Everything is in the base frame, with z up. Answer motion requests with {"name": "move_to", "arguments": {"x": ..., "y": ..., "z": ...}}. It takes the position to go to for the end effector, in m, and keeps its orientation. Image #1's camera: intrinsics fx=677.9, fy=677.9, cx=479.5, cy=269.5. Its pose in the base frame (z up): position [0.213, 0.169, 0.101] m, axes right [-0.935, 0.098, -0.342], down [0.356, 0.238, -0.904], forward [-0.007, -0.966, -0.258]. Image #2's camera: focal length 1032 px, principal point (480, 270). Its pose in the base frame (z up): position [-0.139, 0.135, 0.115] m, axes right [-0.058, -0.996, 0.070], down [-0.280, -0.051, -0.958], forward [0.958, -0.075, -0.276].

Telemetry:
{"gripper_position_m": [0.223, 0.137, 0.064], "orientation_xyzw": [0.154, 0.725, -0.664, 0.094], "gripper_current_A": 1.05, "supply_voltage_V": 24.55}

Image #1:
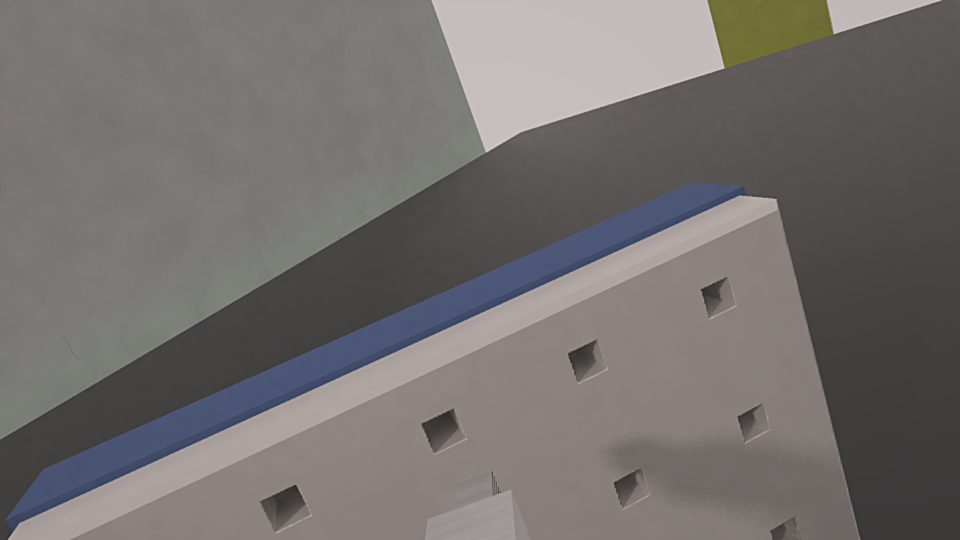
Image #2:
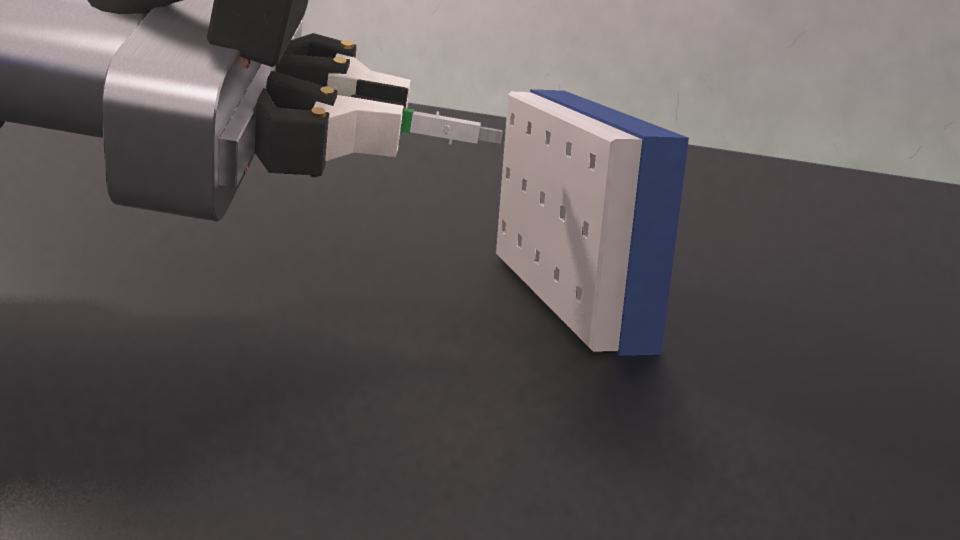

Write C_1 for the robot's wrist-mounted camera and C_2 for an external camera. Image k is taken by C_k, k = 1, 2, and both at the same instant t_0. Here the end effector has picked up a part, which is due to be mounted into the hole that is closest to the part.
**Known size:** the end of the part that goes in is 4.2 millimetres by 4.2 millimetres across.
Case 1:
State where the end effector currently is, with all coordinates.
[0.223, 0.137, 0.064]
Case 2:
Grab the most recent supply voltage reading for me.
24.55 V
